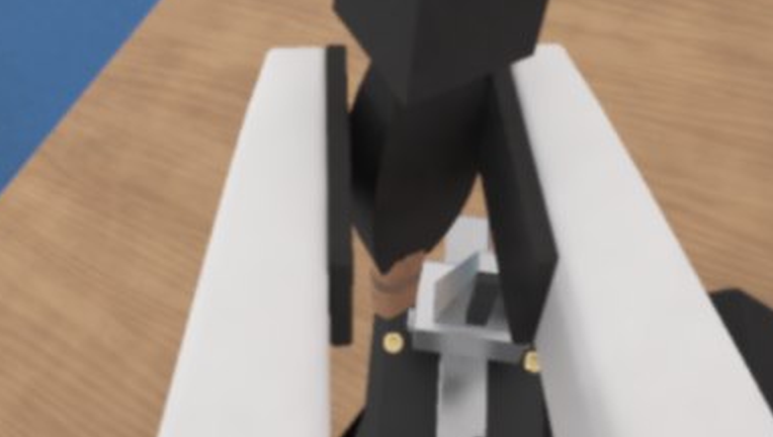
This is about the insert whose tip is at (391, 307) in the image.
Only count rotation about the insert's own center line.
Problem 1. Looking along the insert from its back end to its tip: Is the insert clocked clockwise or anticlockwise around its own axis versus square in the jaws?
Anticlockwise

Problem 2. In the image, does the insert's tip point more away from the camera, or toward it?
Away
